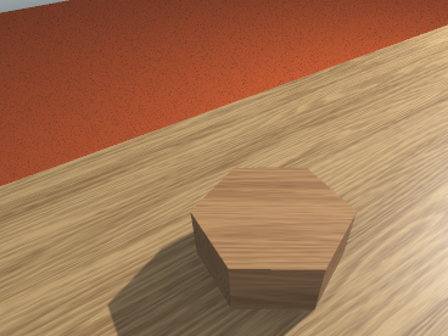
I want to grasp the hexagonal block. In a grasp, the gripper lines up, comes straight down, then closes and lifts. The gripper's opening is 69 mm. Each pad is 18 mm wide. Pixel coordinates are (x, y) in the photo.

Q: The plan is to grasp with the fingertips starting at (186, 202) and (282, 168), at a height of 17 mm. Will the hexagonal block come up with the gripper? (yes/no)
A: no
